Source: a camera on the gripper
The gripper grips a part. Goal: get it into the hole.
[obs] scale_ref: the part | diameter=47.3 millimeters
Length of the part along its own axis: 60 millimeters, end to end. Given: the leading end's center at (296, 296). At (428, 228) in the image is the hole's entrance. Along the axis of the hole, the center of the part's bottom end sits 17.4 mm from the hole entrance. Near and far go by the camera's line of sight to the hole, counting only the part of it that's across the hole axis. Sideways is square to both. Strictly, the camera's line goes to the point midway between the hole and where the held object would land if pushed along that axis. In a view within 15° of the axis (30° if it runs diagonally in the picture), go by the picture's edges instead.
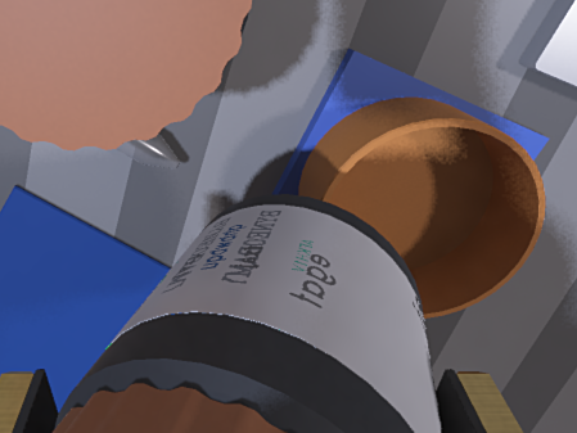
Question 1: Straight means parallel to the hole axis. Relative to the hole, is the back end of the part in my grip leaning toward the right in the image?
No

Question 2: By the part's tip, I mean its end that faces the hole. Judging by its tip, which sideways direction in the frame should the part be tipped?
Left

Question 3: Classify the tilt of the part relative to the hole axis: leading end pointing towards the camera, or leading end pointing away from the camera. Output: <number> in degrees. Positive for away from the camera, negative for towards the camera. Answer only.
14
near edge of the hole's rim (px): (385, 142)
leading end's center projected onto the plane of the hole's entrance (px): (282, 247)
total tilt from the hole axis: 21°
